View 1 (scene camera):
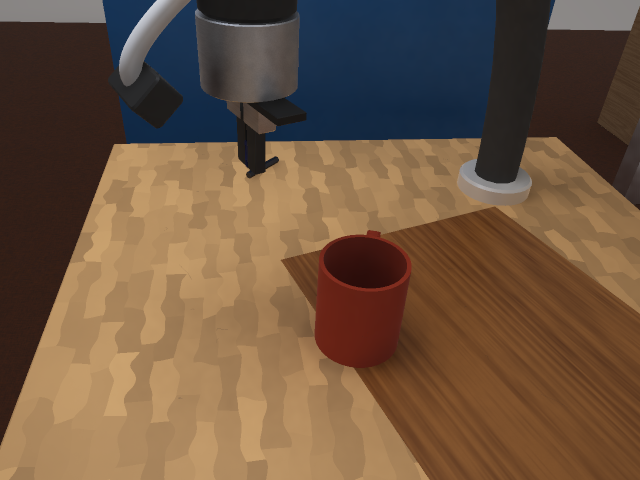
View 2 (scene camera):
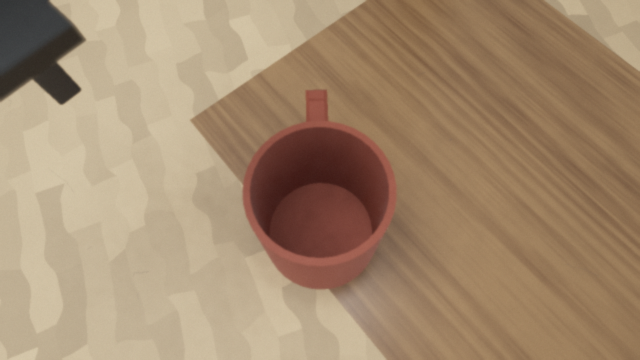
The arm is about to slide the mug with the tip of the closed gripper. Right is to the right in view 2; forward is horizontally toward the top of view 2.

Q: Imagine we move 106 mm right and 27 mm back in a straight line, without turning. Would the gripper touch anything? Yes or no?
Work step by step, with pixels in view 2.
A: Path of the gripper's tip: [50, 75] to [329, 138]
Height above the table: 134 mm to 134 mm
Nothing is in the way.
Answer: No
